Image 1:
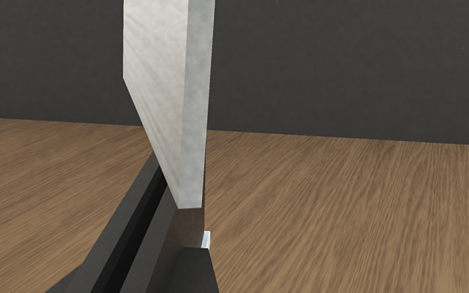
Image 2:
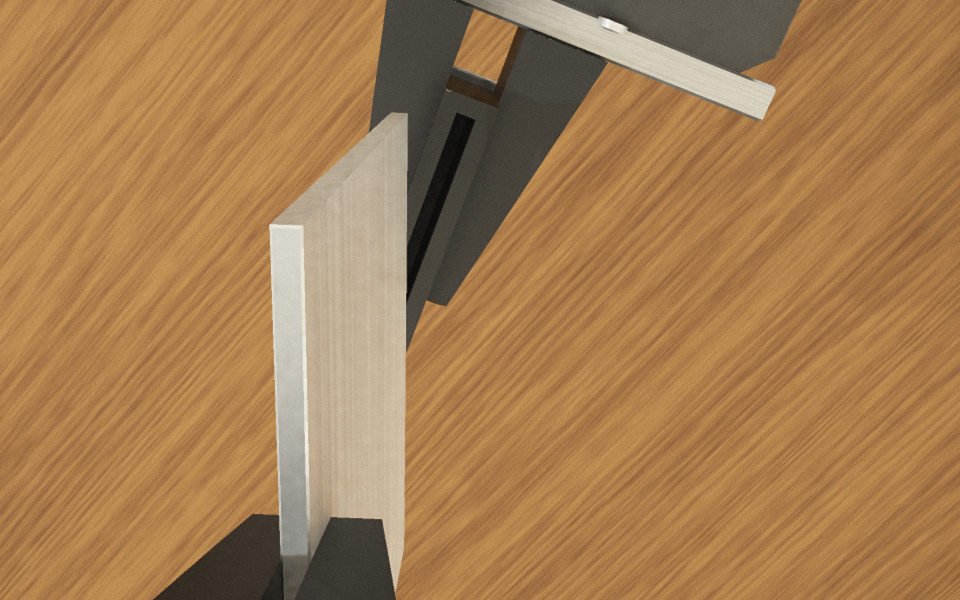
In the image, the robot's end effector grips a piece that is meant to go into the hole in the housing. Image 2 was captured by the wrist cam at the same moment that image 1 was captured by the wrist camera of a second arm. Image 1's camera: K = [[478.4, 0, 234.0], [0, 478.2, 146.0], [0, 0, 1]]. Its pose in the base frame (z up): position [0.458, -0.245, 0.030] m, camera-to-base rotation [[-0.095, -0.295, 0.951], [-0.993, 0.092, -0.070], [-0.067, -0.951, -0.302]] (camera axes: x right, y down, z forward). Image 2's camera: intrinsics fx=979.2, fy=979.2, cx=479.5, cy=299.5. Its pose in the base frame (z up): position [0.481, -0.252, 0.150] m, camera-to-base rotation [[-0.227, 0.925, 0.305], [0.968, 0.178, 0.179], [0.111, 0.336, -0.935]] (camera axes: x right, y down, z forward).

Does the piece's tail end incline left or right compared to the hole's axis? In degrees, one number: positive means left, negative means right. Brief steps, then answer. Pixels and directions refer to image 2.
Leading end at (398, 344)
50 mm back along its center line: (345, 506)
If it were straight, that would be at (367, 507)
The difference has a component of 21.2 px left
At about 9.78 px/mm, that's 21.2 / 9.78 = 2.2 mm
Its tail end leans asin(2.2 / 50) = 3° that way, so its leading end points right
Answer: 3
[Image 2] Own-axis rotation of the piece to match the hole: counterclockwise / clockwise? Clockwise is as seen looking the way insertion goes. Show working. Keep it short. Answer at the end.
Across its leading end, its midline runs from (390, 343) to (405, 344)
Matched to the hole, that would run from (390, 341) to (405, 346)
So it's rolled about 19° counterclockwise
Answer: clockwise
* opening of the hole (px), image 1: (159, 181)
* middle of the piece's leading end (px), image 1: (146, 117)
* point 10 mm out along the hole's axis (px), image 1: (159, 125)
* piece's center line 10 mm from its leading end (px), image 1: (148, 56)
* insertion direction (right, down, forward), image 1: [-0.04, 0.95, 0.32]
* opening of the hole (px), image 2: (390, 320)
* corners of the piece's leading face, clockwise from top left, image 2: (391, 117), (407, 117), (404, 543), (389, 542)
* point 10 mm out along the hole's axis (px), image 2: (385, 340)
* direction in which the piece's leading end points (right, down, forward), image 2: [0.03, -0.29, 0.96]
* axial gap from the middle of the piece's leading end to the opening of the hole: 11.4 mm
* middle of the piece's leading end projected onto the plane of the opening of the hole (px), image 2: (402, 320)
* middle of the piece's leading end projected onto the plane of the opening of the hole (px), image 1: (147, 181)
